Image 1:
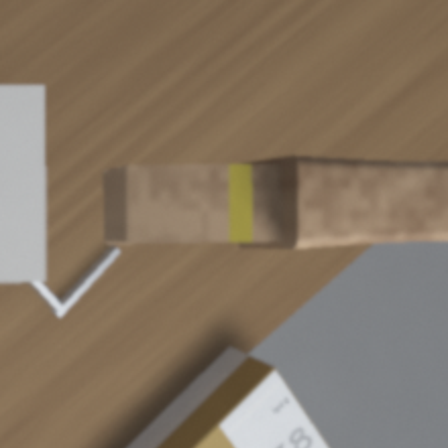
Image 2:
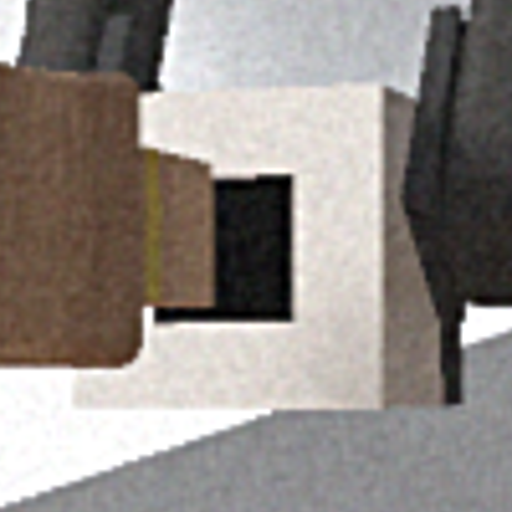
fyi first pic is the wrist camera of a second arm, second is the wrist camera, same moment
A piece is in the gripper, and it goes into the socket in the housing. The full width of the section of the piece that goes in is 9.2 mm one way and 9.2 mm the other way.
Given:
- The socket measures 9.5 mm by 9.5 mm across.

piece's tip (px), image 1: (114, 205)
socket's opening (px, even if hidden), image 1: (22, 188)
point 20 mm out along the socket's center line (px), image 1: (182, 187)
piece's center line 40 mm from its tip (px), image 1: (421, 202)
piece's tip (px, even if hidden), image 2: (145, 236)
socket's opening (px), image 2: (223, 249)
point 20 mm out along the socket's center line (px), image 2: (138, 237)
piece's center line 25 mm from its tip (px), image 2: (21, 217)
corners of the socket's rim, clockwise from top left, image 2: (155, 181), (291, 177), (292, 318), (156, 320)
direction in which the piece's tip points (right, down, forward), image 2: [0.37, -0.01, 0.93]
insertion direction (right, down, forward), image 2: [0.37, -0.01, 0.93]
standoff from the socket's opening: 11.3 mm
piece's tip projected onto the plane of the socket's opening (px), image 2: (192, 243)
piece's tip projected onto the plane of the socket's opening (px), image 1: (23, 206)
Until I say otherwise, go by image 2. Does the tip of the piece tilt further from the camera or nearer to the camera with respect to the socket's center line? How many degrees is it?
0°
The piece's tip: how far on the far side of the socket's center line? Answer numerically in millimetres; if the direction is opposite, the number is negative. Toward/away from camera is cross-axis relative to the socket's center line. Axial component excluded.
2.2
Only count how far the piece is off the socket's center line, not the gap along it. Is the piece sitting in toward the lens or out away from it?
out
